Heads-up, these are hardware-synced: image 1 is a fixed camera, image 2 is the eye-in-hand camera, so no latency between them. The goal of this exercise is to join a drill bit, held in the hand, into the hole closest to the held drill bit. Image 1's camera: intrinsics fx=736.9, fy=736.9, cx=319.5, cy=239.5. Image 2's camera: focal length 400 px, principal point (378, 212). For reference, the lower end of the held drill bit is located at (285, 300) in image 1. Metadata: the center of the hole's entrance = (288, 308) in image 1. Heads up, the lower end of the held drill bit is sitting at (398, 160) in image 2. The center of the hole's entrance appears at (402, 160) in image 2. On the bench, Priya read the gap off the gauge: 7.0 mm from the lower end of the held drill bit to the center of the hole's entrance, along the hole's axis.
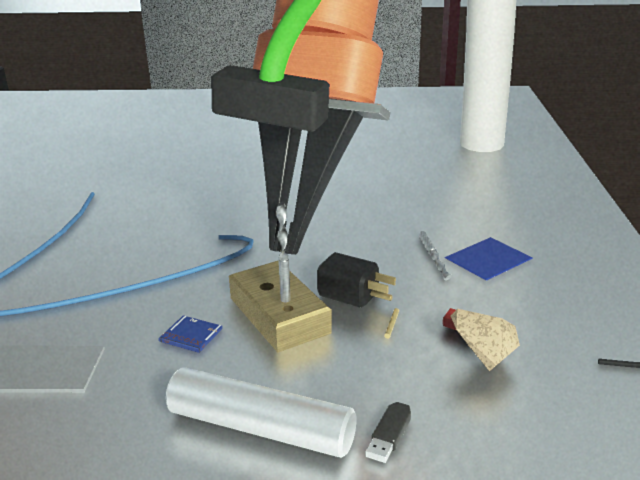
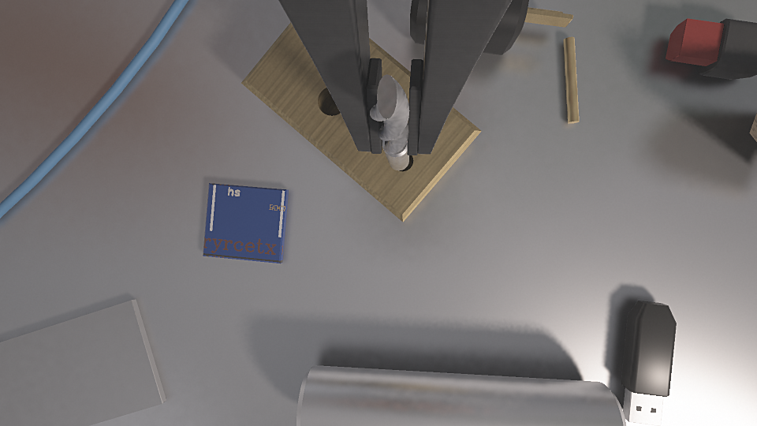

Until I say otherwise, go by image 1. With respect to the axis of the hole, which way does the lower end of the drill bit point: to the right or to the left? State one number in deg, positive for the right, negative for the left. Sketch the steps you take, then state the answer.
Lower end at (285, 300)
50 mm back along its center line: (282, 237)
If it were straight, that would be at (282, 237)
The difference has a component of 0.0 px to the left
At about 1.51 px/mm, that's 0.0 / 1.51 = 0.0 mm
Its tail end leans asin(0.0 / 50) = 0° that way
Answer: 0
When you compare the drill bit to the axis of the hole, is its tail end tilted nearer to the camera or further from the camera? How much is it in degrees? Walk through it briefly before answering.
If it were straight, the drill bit would be seen about 57° from end-on
It's seen about 57° from end-on
Its tail end leans 57 - 57 = 0°
Answer: 0 degrees
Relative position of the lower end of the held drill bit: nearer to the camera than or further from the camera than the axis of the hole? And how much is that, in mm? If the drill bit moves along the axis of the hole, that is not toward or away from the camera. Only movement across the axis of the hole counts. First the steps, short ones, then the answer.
Lower end at (285, 300), hole at (288, 308)
Gap along the axis ≈ 7.0 mm
Pushed straight in, it lands at (286, 308)
Its miss has a component of 0.3 px nearer to the camera
Scale that way ≈ 0.8 px/mm
Offset = 0.3 / 0.8 = 0.4 mm
Answer: 0.4 mm nearer
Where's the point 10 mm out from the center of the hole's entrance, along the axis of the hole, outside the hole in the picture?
(287, 296)
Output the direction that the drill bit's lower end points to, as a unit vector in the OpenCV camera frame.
[0.02, 0.88, 0.48]
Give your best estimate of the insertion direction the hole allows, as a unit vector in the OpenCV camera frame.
[0.02, 0.88, 0.48]
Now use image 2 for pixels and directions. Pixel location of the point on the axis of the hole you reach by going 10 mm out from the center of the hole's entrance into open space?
(402, 156)
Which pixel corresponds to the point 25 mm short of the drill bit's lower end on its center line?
(396, 148)
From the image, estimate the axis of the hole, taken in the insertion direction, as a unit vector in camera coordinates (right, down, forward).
[0.08, 0.00, 1.00]
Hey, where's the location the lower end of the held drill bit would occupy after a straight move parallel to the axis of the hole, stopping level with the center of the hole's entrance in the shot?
(399, 163)
